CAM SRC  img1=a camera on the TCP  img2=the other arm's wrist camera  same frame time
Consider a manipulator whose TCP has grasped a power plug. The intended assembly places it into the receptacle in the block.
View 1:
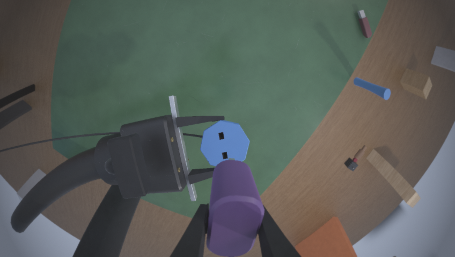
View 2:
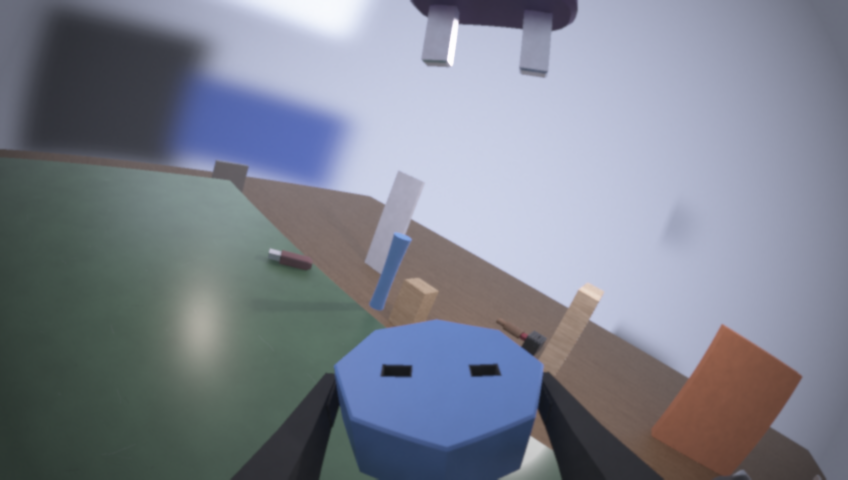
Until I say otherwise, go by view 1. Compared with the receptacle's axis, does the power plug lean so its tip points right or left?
Left

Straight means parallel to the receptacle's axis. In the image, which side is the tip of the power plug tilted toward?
Left

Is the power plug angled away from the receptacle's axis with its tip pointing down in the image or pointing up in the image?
Up

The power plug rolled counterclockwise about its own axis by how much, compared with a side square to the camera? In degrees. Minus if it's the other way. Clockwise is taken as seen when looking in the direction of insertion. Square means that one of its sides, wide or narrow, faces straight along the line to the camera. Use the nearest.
-12

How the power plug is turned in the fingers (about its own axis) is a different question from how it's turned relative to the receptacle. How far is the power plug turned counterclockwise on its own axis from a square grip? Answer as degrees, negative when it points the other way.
-6

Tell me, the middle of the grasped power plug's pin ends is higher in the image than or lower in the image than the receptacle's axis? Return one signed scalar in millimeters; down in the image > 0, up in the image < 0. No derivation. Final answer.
7

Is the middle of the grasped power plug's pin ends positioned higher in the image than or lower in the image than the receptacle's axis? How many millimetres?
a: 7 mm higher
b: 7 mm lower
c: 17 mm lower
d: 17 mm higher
b

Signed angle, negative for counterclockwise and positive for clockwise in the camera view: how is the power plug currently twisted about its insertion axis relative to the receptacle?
17°

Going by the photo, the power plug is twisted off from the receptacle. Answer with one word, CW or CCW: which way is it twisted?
CW
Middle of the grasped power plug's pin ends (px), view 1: (228, 176)
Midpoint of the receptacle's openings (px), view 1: (223, 145)
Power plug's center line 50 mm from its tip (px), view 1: (233, 226)
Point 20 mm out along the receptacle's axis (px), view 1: (222, 149)
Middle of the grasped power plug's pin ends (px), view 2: (483, 68)
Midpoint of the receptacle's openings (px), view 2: (441, 371)
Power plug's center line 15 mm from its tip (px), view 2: (490, 11)
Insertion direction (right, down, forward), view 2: [-0.01, 0.97, 0.24]
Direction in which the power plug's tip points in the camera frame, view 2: [-0.14, 0.97, 0.21]
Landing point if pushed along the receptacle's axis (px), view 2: (471, 359)
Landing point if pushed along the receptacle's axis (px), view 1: (229, 152)

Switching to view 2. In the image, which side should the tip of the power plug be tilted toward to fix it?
Right
